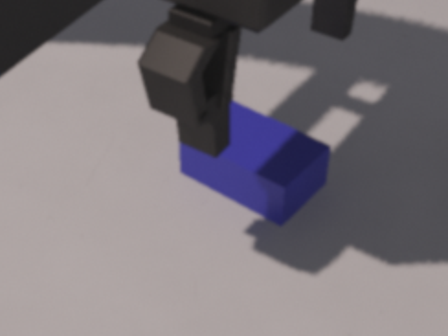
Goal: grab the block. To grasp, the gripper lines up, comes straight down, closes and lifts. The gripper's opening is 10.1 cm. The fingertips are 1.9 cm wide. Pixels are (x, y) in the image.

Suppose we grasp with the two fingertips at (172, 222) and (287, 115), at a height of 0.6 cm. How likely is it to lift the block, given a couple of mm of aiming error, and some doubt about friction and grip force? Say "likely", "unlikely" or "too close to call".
likely
